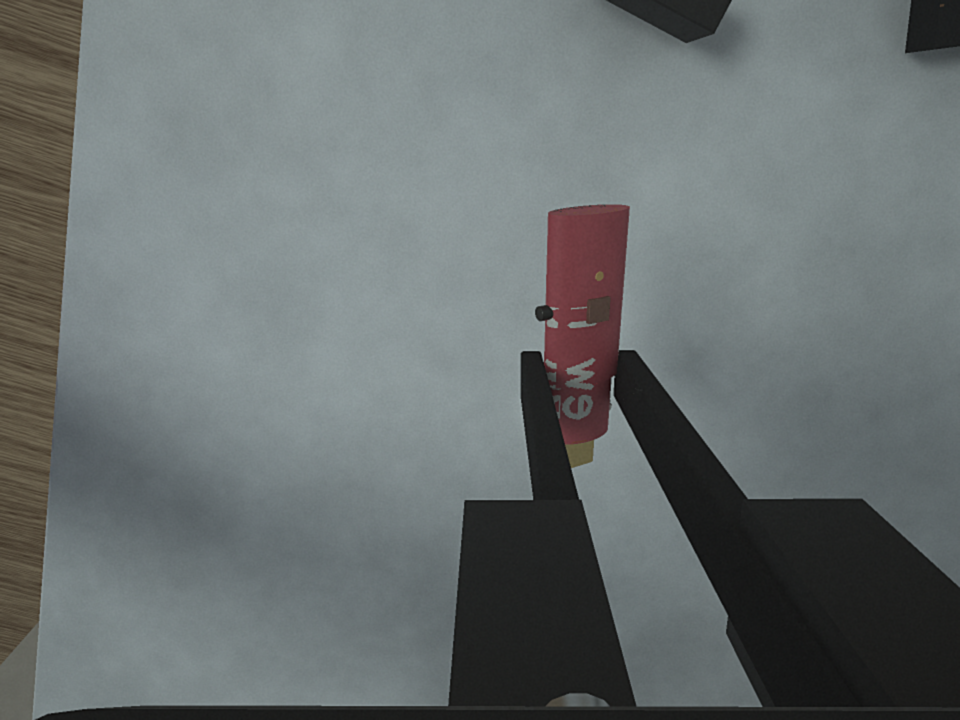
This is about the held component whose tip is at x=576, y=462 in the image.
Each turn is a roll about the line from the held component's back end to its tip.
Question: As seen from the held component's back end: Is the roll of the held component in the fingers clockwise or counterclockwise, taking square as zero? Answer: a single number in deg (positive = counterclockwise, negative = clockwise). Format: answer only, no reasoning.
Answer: 27.2
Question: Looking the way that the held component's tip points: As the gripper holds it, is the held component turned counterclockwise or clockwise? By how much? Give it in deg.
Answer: Counterclockwise, 27.2°
